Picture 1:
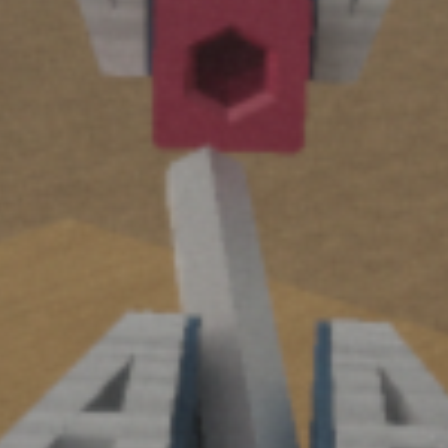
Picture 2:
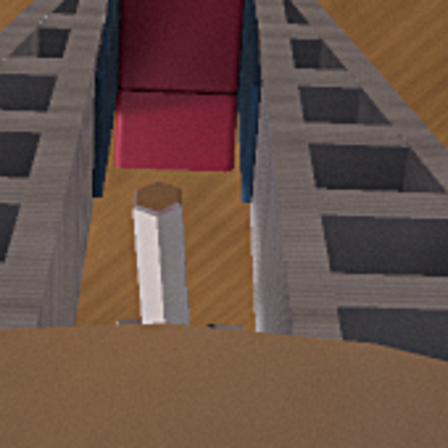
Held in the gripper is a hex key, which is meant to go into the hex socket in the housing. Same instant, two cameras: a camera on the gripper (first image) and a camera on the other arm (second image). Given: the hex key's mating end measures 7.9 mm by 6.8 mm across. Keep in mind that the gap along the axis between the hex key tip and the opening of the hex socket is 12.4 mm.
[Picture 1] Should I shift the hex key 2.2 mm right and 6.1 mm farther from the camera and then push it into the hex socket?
Not yet. That move goes the wrong way. Swing the hex key's tail end 6° left and 6° closer to the camera, pivoting on its tip. Shift the hex key 2.2 mm right and 6.1 mm closer to the camera. Then slide it straight in.
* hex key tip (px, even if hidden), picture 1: [205, 180]
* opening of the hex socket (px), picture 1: [230, 73]
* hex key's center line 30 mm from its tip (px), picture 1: [235, 372]
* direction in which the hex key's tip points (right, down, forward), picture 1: [-0.13, -0.48, 0.87]
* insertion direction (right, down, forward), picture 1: [-0.04, -0.37, 0.93]
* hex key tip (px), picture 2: [157, 196]
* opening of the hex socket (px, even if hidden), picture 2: [175, 138]
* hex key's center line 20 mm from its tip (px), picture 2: [165, 308]
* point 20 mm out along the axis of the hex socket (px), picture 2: [168, 270]
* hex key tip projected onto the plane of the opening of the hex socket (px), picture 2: [161, 116]
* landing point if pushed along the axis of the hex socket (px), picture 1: [207, 130]

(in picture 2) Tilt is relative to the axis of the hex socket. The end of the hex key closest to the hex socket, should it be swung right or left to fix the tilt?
It should be swung right.

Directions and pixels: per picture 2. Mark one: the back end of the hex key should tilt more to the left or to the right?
left

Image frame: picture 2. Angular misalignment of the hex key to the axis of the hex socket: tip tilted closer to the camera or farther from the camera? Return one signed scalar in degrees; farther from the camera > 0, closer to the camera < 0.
-6

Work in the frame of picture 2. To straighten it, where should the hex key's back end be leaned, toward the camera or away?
It should be leaned toward the camera.
